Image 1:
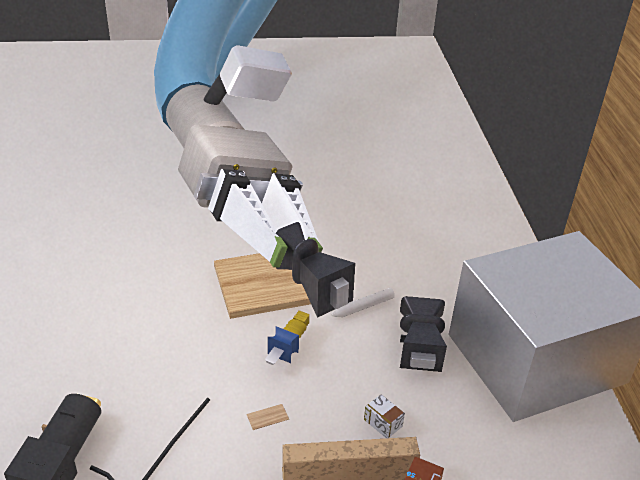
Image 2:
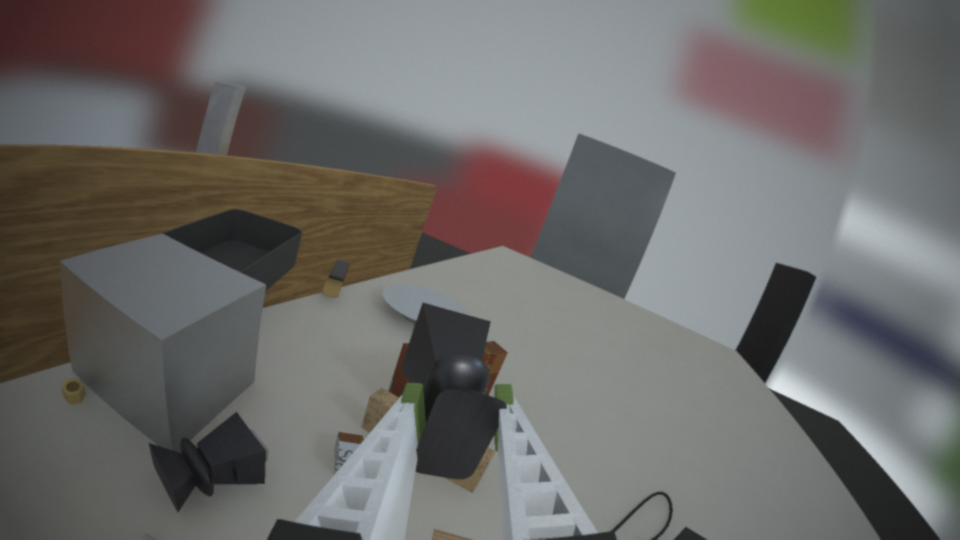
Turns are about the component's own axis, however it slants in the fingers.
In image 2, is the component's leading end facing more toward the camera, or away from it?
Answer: away
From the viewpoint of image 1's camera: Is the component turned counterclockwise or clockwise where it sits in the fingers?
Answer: counterclockwise
